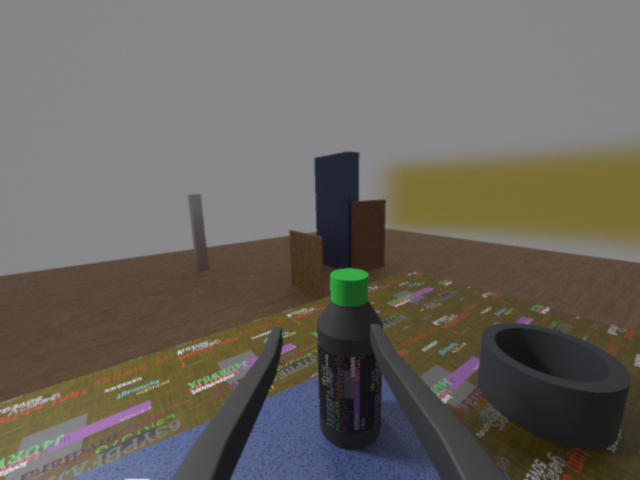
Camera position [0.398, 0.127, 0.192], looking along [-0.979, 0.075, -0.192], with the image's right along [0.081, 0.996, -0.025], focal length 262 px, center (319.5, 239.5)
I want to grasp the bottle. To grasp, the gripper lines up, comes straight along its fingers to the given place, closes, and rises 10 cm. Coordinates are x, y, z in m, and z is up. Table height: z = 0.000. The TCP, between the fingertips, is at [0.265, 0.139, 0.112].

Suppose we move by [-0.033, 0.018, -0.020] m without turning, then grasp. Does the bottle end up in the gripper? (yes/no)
no

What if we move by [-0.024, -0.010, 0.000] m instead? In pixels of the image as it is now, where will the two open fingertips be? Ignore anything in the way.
[269, 315] and [345, 313]

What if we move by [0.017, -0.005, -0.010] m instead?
[271, 374] and [368, 371]

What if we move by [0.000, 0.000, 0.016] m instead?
[281, 308] and [370, 306]

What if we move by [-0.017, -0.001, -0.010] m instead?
[282, 336] and [360, 334]

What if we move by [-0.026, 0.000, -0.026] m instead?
[287, 349] and [359, 347]

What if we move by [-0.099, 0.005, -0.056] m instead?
[297, 331] and [347, 330]

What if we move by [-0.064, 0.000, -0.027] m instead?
[288, 322] and [348, 321]

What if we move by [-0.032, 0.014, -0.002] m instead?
[306, 312] and [378, 310]
